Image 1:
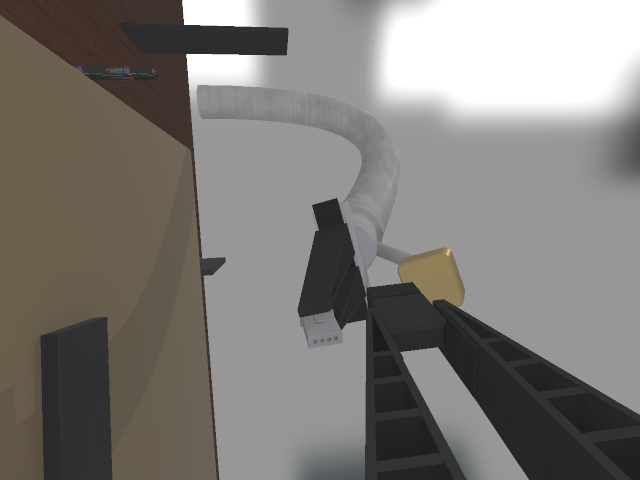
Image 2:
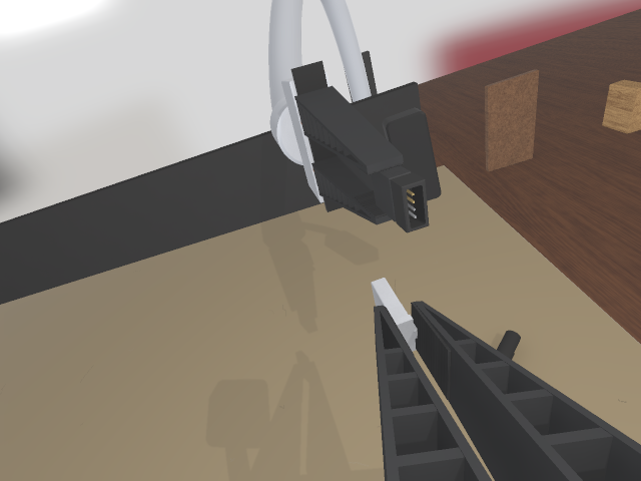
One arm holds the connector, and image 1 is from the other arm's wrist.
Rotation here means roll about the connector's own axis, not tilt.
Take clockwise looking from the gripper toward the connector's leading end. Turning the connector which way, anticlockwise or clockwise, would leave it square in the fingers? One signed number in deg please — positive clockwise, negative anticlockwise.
11
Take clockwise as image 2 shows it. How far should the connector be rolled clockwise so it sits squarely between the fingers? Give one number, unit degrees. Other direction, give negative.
11
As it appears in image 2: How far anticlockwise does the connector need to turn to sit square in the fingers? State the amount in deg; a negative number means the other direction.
-11
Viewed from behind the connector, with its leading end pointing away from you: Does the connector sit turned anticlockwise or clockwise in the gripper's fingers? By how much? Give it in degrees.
anticlockwise, 11 degrees
